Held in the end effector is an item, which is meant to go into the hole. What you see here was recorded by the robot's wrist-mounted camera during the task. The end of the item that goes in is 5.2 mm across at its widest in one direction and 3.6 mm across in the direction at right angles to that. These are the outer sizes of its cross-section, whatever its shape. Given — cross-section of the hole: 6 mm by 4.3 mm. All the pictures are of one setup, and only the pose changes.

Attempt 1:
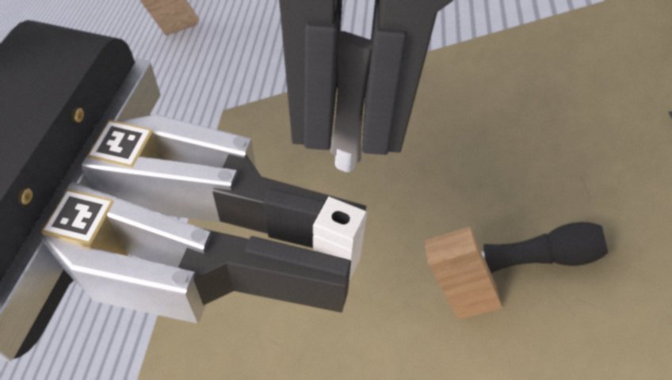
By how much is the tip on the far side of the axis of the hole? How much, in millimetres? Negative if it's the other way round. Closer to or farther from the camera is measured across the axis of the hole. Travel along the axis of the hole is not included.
-0.3
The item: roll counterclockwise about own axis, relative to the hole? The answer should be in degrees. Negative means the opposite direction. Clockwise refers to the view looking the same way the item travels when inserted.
0.0
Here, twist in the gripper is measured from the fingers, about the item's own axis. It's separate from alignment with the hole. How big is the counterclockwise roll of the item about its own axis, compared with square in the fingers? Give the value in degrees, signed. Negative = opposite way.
-19.6
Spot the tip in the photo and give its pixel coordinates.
[344, 165]
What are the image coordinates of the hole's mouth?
[340, 217]

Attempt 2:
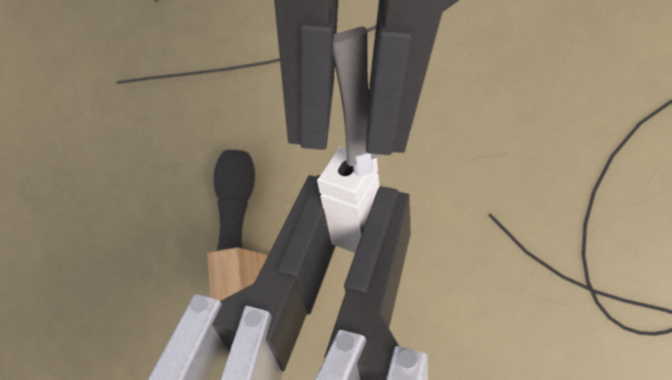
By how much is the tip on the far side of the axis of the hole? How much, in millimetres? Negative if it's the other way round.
-1.7
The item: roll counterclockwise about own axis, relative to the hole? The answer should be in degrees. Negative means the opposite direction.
-44.6
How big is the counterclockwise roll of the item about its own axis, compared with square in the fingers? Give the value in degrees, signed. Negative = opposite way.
22.1
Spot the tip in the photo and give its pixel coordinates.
[363, 170]
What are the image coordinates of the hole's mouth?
[347, 168]

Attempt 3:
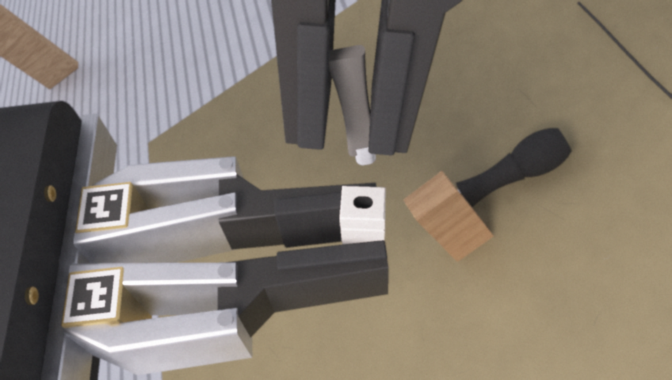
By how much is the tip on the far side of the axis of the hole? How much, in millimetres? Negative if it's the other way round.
2.0
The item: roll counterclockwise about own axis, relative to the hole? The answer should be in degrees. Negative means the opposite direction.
9.9
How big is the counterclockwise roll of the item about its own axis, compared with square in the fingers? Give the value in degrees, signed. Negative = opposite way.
10.7
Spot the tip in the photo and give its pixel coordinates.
[366, 158]
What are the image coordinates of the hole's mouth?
[363, 202]

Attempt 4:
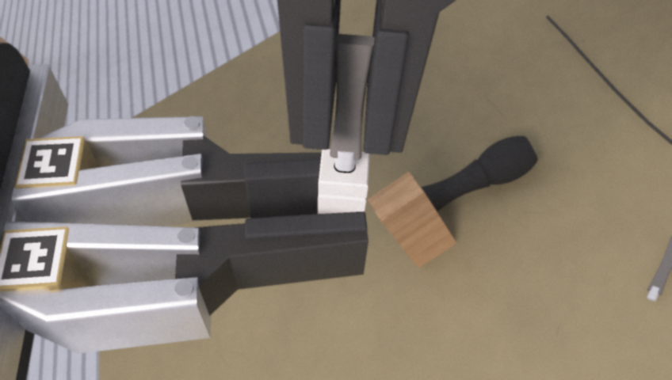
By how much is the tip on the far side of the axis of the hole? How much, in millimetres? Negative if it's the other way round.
0.0
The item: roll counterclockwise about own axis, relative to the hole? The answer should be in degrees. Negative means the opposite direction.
0.0
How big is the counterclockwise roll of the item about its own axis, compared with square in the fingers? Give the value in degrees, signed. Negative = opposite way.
0.0
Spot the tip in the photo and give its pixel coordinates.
[344, 165]
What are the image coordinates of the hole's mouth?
[344, 166]

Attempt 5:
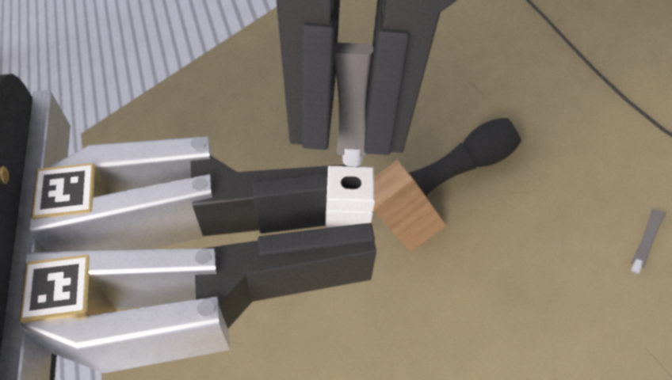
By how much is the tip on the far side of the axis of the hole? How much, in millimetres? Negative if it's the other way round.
1.2
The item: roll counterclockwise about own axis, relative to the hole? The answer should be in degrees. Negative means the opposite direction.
-3.6
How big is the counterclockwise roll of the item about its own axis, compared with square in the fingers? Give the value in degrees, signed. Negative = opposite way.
0.1
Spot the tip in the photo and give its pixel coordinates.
[352, 160]
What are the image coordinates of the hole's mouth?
[351, 182]

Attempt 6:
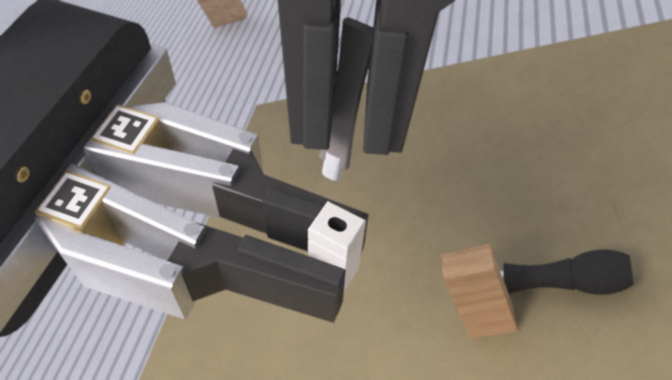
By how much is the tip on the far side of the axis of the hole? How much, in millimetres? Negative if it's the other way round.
2.0
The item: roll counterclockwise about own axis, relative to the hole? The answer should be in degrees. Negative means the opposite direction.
-0.1
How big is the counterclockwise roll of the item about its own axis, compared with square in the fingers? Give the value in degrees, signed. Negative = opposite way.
-25.1
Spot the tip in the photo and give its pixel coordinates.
[331, 174]
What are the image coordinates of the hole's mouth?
[337, 224]

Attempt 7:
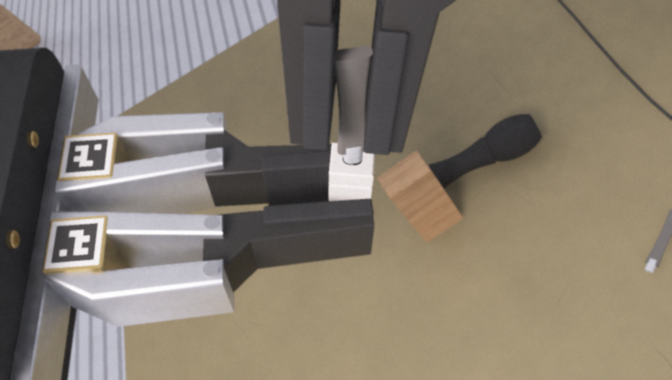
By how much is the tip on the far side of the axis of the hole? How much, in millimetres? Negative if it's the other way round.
-9.2
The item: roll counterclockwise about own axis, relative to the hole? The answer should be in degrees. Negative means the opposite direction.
12.5
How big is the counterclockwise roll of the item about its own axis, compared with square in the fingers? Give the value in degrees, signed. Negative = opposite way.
12.7
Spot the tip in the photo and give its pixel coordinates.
[353, 157]
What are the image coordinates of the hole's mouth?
[352, 159]

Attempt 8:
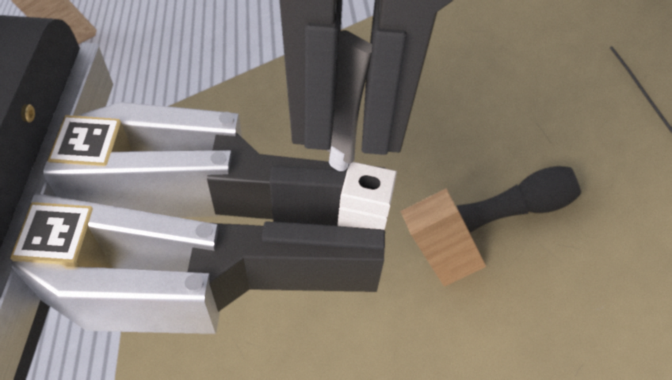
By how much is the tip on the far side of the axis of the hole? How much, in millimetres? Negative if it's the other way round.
4.1
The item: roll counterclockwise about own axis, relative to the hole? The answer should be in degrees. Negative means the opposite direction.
-22.8
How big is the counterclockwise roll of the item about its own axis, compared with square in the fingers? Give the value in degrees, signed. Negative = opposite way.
-31.2
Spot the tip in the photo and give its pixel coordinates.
[338, 164]
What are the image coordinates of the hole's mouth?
[369, 182]
